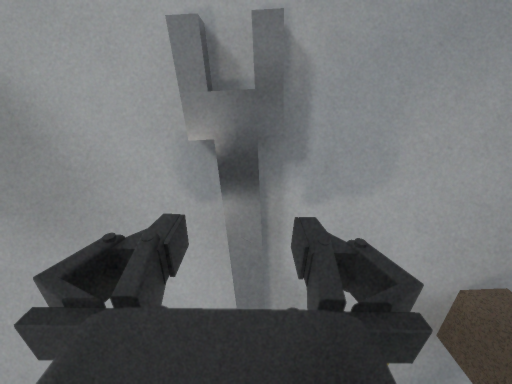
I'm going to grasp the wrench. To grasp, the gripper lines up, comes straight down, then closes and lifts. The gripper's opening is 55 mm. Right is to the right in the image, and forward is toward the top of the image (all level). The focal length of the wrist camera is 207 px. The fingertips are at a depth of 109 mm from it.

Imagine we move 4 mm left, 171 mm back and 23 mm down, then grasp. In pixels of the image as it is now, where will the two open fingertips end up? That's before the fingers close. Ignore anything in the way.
(214, 361) and (271, 361)

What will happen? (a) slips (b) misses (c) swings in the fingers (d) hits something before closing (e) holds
a

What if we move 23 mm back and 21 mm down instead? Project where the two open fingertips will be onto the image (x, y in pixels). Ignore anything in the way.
(201, 239) and (284, 241)
